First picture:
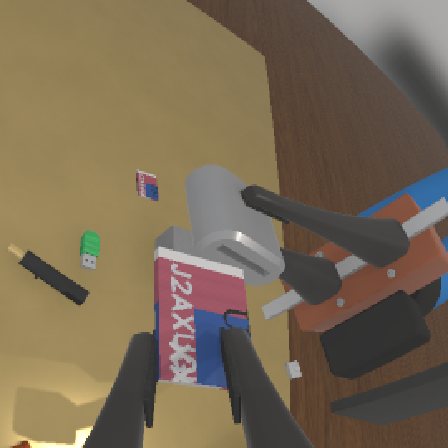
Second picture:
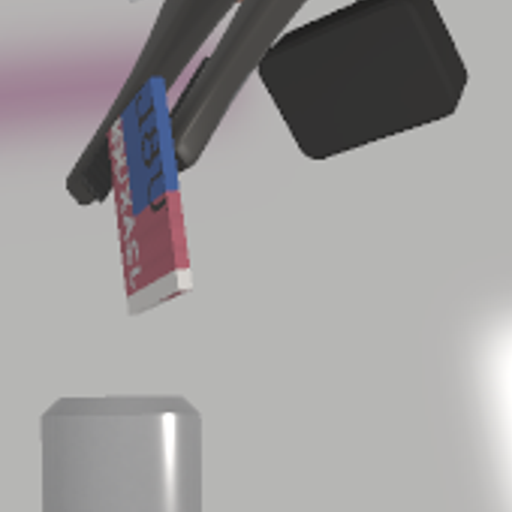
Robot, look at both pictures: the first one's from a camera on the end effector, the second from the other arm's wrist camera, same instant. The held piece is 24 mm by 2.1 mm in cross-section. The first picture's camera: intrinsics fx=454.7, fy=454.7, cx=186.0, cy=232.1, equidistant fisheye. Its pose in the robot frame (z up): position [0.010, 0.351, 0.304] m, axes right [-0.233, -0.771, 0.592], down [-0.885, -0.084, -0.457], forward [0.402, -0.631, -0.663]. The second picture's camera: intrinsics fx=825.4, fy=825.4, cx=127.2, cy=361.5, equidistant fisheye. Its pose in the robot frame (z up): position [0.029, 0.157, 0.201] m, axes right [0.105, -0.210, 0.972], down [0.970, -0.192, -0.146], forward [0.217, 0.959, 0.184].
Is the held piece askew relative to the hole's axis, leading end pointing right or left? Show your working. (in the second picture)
Leading end at (158, 303)
30 mm back along its center line: (134, 118)
If it were straight, that would be at (153, 117)
The difference has a component of 19.2 px left
At about 6.3 px/mm, that's 19.2 / 6.3 = 3.0 mm
Its tail end leans asin(3.0 / 30) = 6° that way, so its leading end points right
Answer: Right

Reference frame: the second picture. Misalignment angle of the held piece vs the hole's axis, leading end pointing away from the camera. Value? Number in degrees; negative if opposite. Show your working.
Leading end at (158, 303)
30 mm back along its center line: (134, 118)
If it were straight, that would be at (153, 117)
The difference has a component of 0.6 px towards the camera
At about 2.18 px/mm, that's 0.6 / 2.18 = 0.3 mm
Its tail end leans asin(0.3 / 30) = 1° that way, so its leading end points away from the camera
Answer: 1

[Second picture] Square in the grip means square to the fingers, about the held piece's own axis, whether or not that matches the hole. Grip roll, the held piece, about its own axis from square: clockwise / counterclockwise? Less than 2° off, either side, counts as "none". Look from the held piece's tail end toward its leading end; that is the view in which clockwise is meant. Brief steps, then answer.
Across its leading end, its midline runs from (151, 303) to (164, 302)
Square in the fingers, that would run from (153, 303) to (162, 303)
So it's rolled about 31° clockwise
Answer: Clockwise

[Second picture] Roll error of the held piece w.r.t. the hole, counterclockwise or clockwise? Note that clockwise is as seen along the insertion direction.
Counterclockwise

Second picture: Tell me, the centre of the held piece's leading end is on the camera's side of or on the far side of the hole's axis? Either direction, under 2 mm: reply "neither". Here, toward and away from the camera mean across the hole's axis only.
Far side

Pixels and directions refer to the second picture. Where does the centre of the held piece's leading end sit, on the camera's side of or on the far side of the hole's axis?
Far side
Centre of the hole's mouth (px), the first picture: (245, 261)
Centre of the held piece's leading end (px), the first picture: (200, 259)
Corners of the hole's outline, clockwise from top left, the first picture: (215, 248), (222, 244), (270, 273), (264, 277)
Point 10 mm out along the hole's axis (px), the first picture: (251, 288)
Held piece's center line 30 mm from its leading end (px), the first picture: (208, 377)
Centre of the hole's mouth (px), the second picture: (131, 399)
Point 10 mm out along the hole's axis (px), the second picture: (129, 314)
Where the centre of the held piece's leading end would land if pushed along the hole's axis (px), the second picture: (160, 402)
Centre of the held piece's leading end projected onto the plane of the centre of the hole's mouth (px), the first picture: (193, 214)

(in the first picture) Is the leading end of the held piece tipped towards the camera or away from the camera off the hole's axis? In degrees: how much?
Towards, 4°

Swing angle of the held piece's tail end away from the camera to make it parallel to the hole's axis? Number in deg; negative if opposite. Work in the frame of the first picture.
-4
